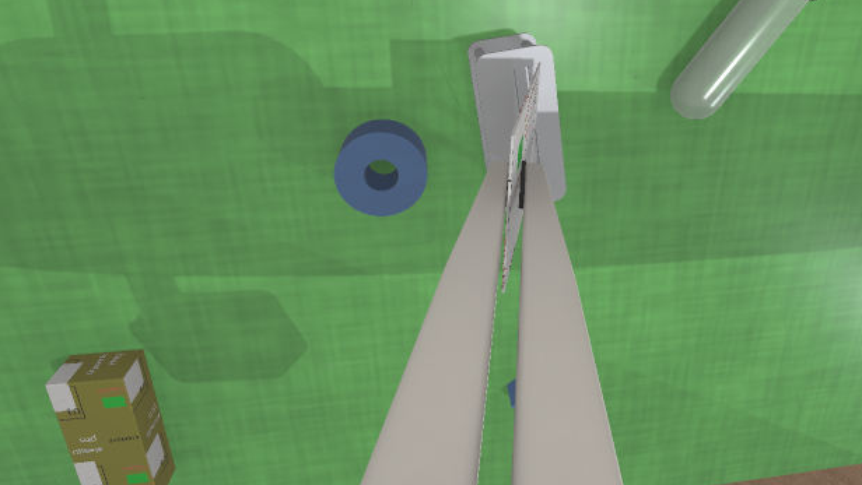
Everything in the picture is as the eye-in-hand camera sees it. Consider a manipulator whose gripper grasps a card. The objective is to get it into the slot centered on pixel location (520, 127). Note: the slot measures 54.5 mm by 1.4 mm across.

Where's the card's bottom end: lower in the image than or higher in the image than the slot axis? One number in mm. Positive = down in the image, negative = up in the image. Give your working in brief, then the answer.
Leading end at (535, 121), slot at (520, 127)
Gap along the axis ≈ 4.9 mm
Pushed straight in, it lands at (532, 118)
Its miss has a component of 8.6 px up in the image
Scale that way ≈ 2.09 px/mm
Offset = 8.6 / 2.09 = 4.1 mm
Final answer: -4.1

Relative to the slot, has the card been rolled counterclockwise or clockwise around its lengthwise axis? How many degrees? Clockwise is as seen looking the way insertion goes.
clockwise, 10°

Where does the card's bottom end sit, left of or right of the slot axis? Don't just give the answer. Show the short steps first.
Leading end at (535, 121), slot at (520, 127)
Gap along the axis ≈ 4.9 mm
Pushed straight in, it lands at (532, 118)
Its miss has a component of 12.4 px right
Scale that way ≈ 2.16 px/mm
Offset = 12.4 / 2.16 = 5.7 mm
Final answer: right

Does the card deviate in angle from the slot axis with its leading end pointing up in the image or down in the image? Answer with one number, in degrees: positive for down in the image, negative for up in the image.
-2

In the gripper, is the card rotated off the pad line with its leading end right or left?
right

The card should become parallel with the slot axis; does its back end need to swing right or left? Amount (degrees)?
right, 17°

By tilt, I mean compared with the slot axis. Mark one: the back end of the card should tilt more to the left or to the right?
right
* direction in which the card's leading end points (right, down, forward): [0.16, -0.38, 0.91]
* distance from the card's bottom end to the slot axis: 7.1 mm
